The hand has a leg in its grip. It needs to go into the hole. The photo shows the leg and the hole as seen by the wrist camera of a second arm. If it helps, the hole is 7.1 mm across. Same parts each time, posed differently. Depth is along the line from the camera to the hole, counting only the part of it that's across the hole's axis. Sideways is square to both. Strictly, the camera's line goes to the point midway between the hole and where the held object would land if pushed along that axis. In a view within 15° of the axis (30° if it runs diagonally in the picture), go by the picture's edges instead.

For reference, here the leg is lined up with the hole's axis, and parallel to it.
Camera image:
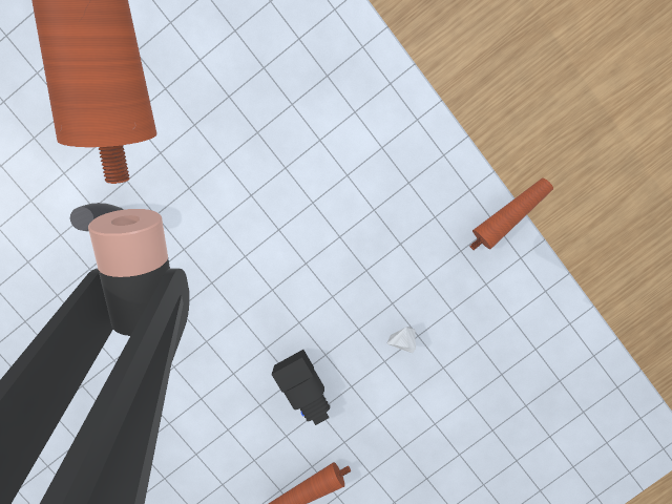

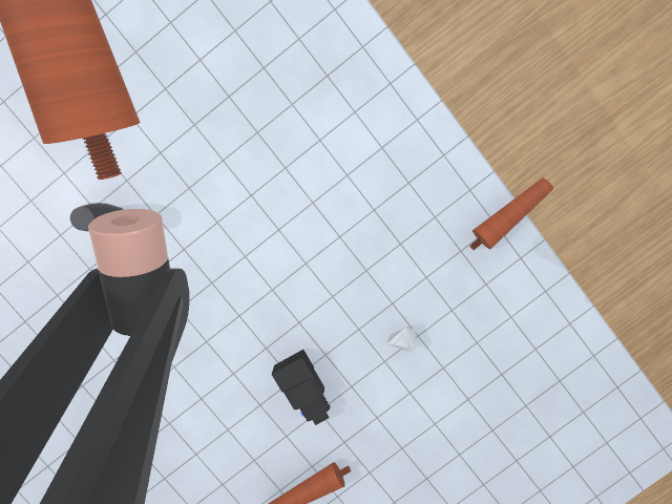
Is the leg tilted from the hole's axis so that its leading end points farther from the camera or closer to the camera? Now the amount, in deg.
Closer, 7°

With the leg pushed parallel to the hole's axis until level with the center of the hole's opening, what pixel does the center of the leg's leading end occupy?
(119, 220)

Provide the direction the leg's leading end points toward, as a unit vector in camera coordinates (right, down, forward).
[0.17, 0.90, 0.39]

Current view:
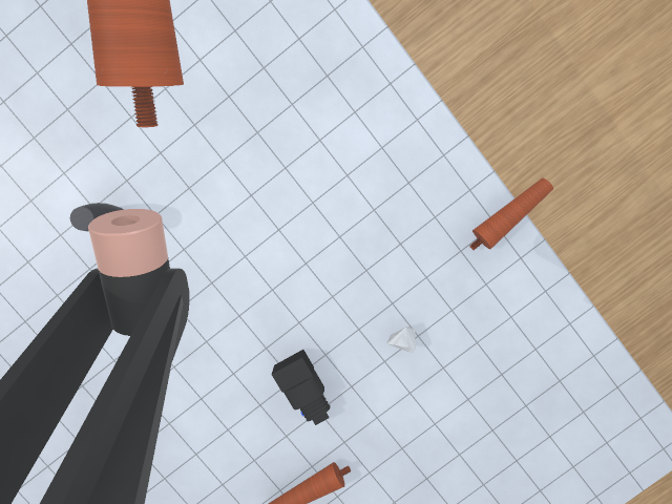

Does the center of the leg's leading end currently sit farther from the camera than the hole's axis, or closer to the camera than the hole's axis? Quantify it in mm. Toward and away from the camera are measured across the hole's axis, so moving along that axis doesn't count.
Farther, 16.6 mm

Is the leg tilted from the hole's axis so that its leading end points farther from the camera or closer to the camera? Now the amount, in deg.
Closer, 3°

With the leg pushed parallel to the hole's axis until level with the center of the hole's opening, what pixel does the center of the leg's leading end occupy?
(158, 196)

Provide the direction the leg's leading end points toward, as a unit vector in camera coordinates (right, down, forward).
[-0.01, 0.92, 0.38]

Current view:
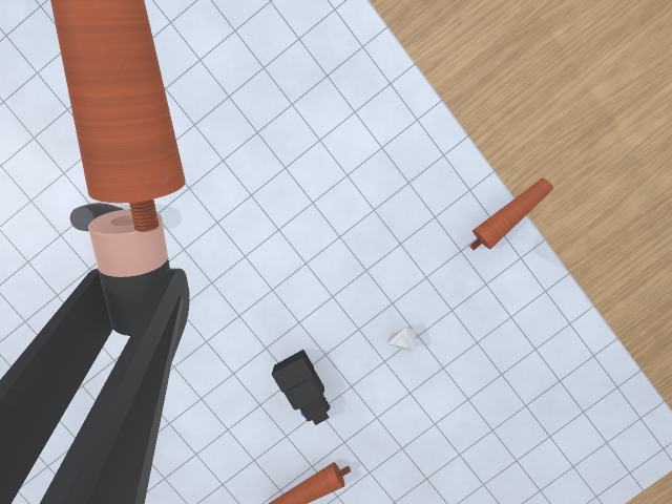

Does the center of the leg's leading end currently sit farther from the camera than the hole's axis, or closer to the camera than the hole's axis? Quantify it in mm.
Closer, 7.6 mm

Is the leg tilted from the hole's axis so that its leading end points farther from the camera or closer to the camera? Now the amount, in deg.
Farther, 1°

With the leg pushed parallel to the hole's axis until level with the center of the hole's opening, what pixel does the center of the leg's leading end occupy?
(147, 228)

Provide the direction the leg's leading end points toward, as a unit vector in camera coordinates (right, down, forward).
[0.01, 0.89, 0.46]

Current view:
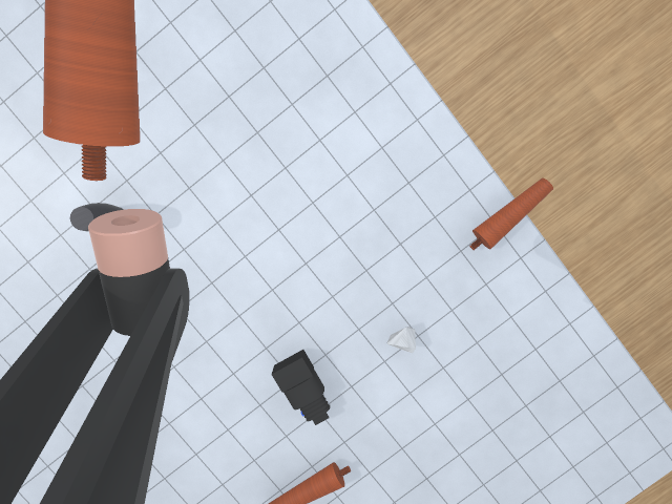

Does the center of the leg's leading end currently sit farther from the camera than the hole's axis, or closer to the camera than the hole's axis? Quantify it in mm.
Farther, 9.1 mm

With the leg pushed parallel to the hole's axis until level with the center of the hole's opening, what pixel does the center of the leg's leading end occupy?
(102, 212)

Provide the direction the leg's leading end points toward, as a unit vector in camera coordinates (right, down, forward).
[-0.17, 0.92, 0.36]

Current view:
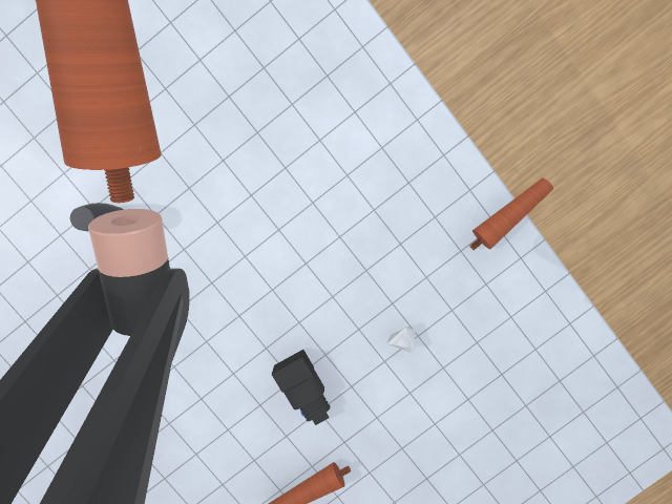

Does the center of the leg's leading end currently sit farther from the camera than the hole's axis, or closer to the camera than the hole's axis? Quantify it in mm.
Farther, 0.4 mm

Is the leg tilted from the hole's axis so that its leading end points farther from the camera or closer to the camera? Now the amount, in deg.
0°

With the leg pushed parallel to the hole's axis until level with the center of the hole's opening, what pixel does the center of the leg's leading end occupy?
(126, 219)

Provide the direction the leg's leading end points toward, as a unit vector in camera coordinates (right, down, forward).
[-0.02, 0.90, 0.43]

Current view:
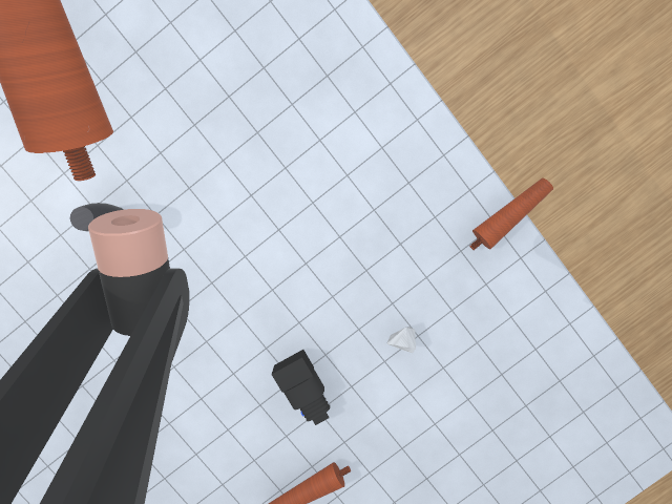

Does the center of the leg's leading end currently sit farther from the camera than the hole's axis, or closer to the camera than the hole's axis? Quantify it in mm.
Farther, 19.9 mm

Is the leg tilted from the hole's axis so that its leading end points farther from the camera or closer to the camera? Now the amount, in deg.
Farther, 1°

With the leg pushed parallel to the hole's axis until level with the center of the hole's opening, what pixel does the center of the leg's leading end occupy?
(90, 201)

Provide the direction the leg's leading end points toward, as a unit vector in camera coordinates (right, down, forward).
[0.09, 0.86, 0.50]

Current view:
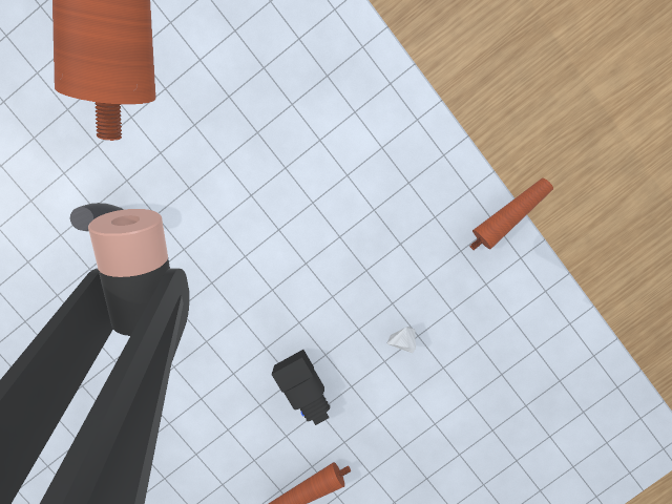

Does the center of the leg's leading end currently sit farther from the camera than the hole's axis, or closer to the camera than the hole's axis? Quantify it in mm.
Farther, 5.9 mm

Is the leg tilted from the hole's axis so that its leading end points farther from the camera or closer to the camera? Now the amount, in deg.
Farther, 6°

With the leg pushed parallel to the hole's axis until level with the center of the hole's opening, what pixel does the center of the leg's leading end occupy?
(124, 212)

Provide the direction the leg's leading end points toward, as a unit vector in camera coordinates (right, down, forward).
[-0.18, 0.87, 0.45]
